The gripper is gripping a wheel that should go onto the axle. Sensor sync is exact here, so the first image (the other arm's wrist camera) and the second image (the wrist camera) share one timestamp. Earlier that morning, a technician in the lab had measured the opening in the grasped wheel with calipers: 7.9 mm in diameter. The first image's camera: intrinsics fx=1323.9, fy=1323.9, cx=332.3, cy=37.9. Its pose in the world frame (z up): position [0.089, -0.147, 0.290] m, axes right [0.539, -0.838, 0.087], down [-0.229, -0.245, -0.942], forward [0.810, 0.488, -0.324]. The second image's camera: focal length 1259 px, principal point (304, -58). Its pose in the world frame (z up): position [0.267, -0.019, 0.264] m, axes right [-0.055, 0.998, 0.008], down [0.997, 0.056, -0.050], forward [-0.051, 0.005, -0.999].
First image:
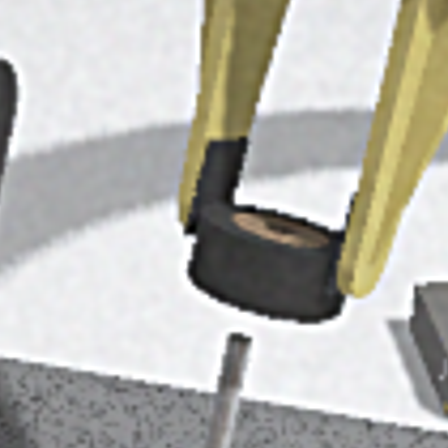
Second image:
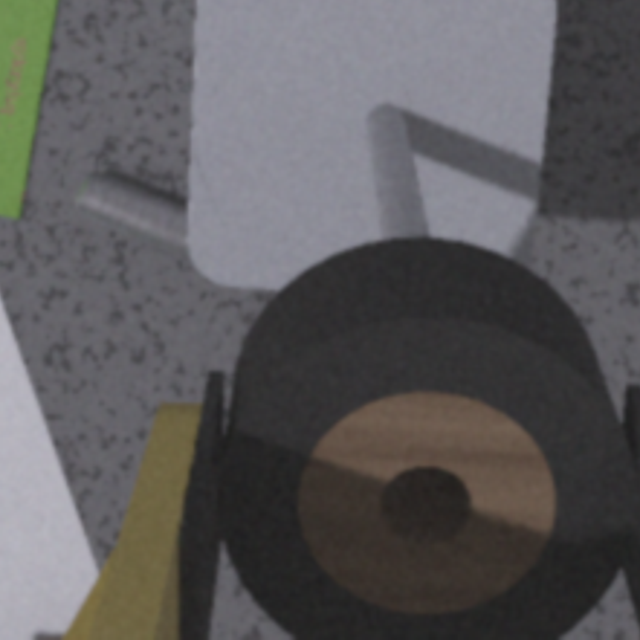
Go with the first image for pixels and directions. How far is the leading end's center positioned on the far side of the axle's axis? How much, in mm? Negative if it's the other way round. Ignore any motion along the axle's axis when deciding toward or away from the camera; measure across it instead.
3.9
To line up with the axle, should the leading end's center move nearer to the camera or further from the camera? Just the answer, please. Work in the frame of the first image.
Nearer
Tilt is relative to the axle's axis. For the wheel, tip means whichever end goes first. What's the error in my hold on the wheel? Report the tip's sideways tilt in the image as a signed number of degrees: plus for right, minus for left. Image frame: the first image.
-2.3°
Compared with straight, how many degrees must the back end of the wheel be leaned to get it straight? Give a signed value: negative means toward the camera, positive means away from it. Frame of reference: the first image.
-1.8°
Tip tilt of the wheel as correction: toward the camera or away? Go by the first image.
As correction, the tip should be tilted 1.8° away from the camera.
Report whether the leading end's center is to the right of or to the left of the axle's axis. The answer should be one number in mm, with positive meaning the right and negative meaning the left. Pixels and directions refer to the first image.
2.9
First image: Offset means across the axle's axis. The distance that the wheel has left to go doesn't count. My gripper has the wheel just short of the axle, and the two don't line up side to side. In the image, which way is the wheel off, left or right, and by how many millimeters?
Right, 2.9 mm
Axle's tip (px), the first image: (240, 337)
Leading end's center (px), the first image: (263, 293)
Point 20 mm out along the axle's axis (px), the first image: (259, 251)
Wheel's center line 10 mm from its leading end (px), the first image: (275, 250)
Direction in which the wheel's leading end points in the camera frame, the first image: [-0.26, 0.96, 0.08]
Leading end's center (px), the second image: (416, 401)
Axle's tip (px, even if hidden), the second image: (417, 307)
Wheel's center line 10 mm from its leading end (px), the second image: (422, 468)
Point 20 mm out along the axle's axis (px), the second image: (436, 417)
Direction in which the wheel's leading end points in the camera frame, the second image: [0.03, -0.24, 0.97]
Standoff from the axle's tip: 9.6 mm
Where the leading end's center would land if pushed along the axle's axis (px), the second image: (408, 350)
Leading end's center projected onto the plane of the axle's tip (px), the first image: (254, 334)
